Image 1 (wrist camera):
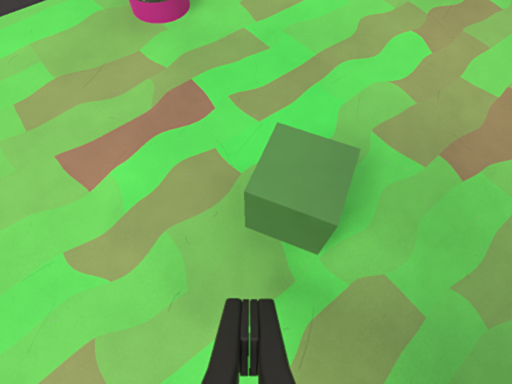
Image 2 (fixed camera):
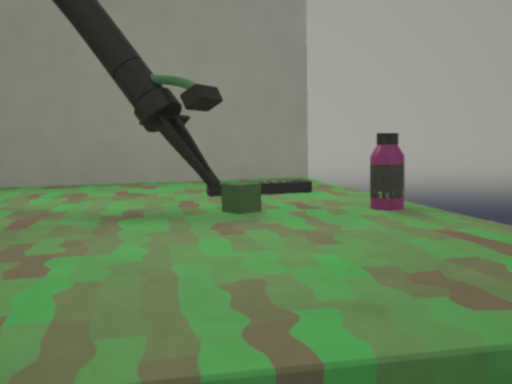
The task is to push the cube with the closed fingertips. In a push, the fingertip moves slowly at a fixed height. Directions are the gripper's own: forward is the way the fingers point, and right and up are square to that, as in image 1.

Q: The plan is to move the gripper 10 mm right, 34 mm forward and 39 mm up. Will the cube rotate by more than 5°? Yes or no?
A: Yes

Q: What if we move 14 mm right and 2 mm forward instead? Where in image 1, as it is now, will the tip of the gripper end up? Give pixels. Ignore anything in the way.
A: (290, 312)

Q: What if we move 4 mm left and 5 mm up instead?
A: (236, 302)

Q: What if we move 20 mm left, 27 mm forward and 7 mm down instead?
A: (203, 289)
